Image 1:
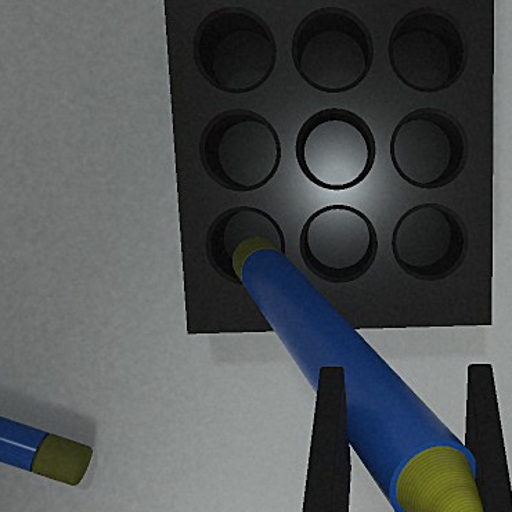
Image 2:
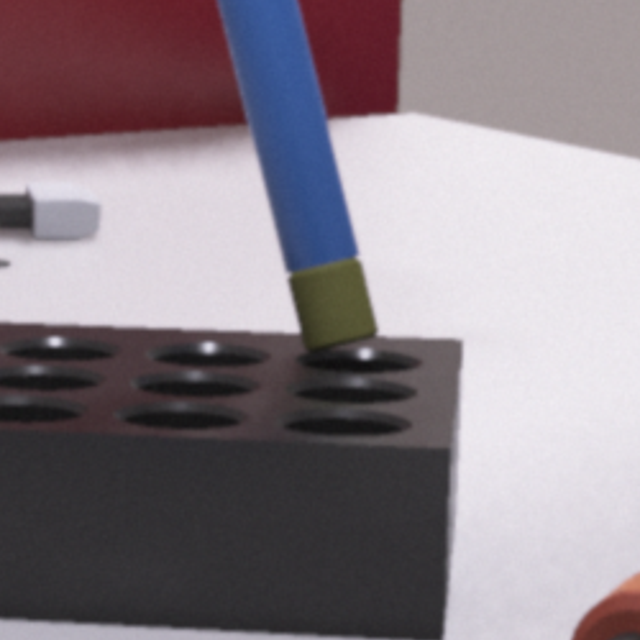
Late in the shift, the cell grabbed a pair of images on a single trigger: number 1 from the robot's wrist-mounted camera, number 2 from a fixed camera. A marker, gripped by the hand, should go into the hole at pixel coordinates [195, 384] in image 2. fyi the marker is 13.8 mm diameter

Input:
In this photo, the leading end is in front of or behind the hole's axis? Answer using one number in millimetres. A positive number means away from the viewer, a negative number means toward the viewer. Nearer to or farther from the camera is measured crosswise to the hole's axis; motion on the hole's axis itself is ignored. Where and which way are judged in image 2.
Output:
29.1
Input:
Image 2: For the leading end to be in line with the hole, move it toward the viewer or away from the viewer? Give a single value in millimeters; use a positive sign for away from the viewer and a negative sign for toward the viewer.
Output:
-29.1
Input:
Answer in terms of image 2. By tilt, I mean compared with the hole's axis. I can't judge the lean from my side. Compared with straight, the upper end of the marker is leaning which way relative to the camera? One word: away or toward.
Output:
away
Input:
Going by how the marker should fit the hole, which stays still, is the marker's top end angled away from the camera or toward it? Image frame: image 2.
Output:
The top end is angled 11 degrees away from the camera.
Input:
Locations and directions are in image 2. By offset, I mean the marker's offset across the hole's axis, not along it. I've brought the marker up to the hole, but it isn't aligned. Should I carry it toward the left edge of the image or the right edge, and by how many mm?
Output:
The left edge, 25.7 mm
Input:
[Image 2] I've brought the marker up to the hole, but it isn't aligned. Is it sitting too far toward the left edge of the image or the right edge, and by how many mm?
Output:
The right edge, 25.7 mm
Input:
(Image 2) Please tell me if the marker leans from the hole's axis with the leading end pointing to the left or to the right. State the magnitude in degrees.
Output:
Right, 16°
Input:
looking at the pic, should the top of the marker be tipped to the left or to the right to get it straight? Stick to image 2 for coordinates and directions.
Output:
right
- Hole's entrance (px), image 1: (335, 149)
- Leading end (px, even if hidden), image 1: (255, 259)
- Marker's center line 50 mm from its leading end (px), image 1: (297, 312)
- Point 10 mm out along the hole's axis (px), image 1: (335, 148)
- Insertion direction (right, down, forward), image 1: [-0.09, -0.20, 0.98]
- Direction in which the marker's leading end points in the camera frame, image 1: [-0.36, -0.33, 0.87]
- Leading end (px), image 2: (342, 345)
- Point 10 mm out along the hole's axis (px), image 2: (196, 327)
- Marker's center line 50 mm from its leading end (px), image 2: (276, 76)
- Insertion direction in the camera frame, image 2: [0.00, 0.98, 0.21]
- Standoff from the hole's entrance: 2.0 mm
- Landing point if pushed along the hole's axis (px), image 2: (342, 356)
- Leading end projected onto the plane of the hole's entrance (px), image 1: (256, 259)
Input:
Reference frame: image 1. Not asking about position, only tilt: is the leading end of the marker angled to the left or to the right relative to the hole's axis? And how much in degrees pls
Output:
Left, 16°
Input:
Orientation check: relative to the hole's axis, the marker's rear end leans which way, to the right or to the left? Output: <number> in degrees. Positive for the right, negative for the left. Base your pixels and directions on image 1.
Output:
16
